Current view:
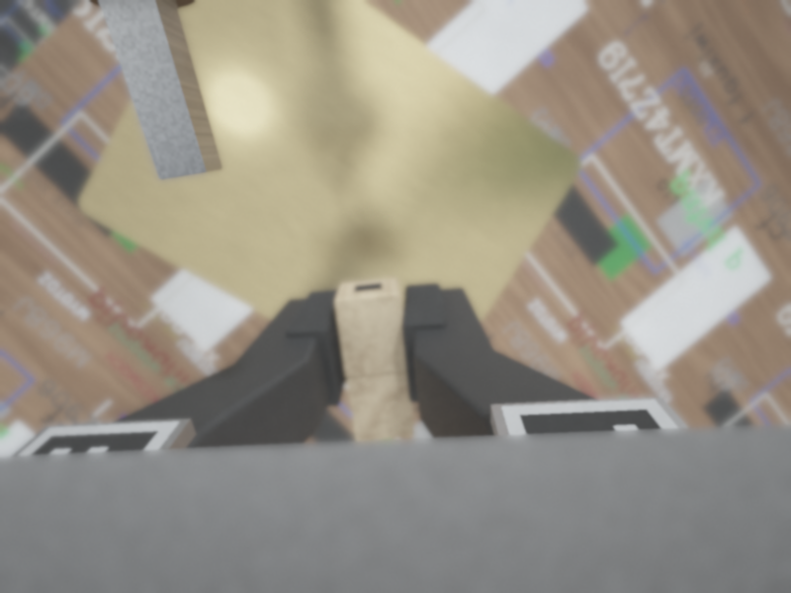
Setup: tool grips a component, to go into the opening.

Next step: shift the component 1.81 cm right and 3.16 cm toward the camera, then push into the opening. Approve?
Not yet. That move goes the wrong way. Tilt the component's tail end 4° right and 3° away from the camera, pivoting on its tip. Shift the component 1.81 cm right and 3.16 cm away from the camera. Then push it straight in.
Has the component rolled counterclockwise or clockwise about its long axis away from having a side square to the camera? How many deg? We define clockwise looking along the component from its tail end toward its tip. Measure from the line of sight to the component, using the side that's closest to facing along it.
clockwise, 23°
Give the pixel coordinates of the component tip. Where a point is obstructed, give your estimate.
(193, 175)
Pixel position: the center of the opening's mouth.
(368, 287)
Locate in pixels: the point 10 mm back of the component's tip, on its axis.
(153, 46)
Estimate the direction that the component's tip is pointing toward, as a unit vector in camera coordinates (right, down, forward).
[0.15, 0.93, 0.35]
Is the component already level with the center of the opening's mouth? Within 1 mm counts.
no
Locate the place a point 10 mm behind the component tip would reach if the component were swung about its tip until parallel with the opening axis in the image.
(164, 47)
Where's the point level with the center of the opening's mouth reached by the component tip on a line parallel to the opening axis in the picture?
(241, 386)
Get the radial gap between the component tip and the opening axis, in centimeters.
3.64 cm
